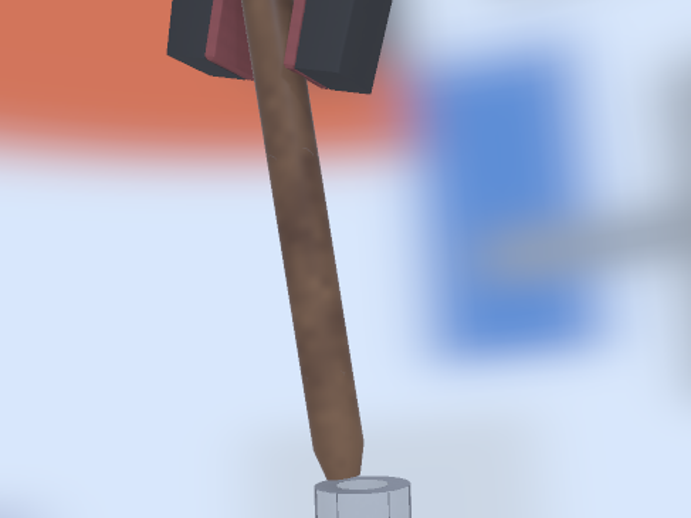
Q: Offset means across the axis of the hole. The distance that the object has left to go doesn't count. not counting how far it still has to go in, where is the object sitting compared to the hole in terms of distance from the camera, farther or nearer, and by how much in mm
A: nearer, 3 mm
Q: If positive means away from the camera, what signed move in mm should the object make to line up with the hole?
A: +3 mm
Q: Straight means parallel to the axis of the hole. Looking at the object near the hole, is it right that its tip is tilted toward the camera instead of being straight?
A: Yes
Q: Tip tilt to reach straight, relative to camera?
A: 2.1° away from the camera.
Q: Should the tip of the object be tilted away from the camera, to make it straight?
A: Yes
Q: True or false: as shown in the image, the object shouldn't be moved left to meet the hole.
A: True
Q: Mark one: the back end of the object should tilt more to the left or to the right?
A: right
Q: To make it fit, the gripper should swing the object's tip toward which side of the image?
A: Left
